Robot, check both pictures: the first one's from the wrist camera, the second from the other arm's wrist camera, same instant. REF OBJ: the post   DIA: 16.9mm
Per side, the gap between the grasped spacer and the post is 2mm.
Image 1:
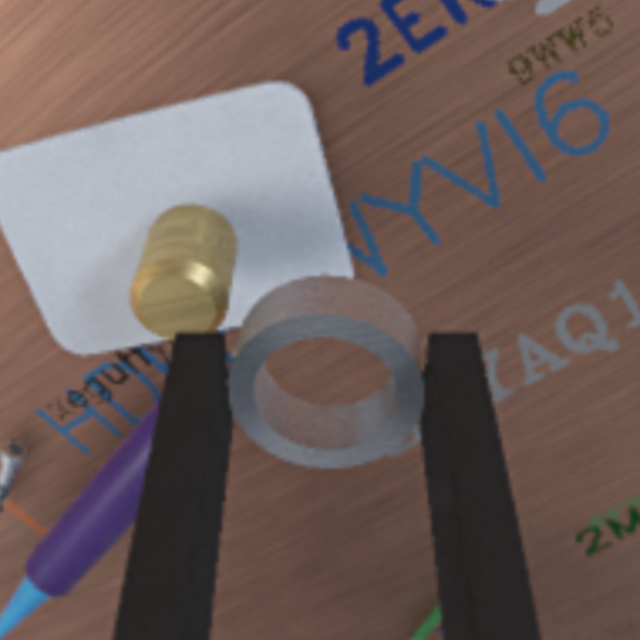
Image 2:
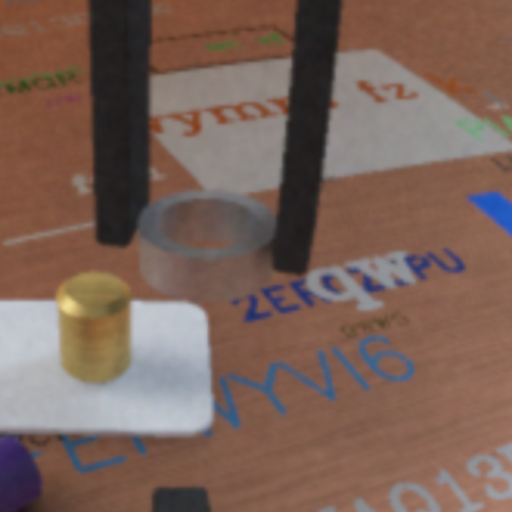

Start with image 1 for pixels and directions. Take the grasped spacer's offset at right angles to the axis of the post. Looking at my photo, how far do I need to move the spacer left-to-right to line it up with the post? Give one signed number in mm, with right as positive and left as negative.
-24.9 mm

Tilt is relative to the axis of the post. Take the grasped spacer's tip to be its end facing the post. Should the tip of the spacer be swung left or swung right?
It should be swung left.
